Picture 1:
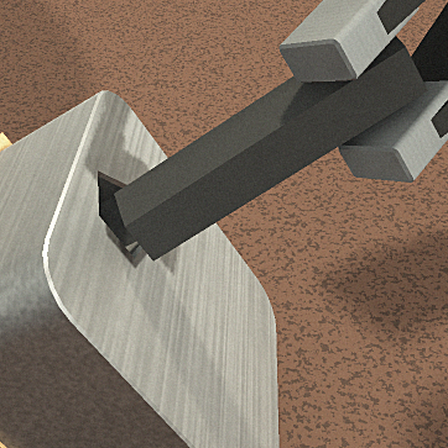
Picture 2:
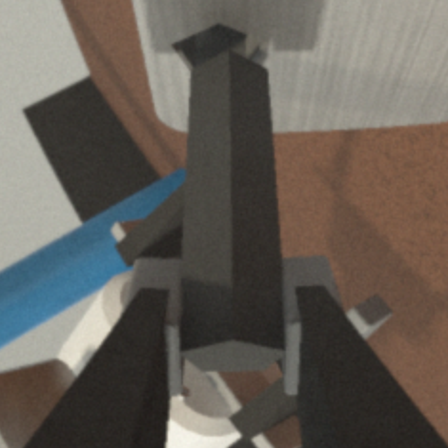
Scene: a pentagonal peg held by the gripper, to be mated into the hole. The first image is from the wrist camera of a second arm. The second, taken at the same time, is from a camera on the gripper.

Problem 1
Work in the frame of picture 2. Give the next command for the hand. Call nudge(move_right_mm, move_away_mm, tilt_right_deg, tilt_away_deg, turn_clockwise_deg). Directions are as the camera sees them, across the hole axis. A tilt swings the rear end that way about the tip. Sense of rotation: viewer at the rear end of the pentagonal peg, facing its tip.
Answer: nudge(-1.7, -4.5, 0, 13, 0)
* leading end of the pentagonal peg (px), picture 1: (137, 227)
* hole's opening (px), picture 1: (123, 213)
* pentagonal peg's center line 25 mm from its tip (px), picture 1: (251, 154)
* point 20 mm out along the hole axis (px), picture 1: (212, 168)
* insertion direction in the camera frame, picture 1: [-0.82, 0.39, 0.42]
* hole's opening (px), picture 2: (220, 52)
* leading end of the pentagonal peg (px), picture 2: (229, 78)
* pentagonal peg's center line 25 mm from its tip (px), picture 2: (230, 186)
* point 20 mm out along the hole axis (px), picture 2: (220, 149)
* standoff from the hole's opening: 3 mm
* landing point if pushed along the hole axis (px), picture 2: (229, 65)
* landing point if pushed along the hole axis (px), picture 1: (124, 233)

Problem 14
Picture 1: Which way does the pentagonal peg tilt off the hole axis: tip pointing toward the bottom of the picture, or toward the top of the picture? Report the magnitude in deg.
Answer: 5.9° down

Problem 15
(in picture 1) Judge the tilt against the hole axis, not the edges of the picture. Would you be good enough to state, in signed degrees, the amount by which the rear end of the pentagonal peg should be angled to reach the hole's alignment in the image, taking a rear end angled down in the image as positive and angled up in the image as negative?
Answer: +5.9°
